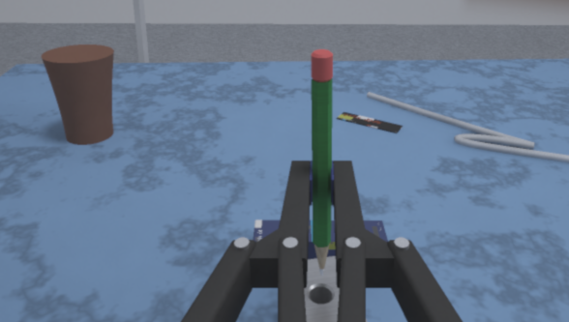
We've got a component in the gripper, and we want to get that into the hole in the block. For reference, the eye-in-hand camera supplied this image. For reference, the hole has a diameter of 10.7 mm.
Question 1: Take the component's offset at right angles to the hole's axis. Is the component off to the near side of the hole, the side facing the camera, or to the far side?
far
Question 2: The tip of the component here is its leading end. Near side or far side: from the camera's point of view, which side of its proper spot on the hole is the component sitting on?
Far side
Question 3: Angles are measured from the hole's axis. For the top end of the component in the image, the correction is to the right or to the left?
right
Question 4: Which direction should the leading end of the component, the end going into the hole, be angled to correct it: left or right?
left
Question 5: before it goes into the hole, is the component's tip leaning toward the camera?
no
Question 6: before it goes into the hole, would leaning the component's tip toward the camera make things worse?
no
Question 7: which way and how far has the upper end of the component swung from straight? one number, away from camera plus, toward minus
-2°
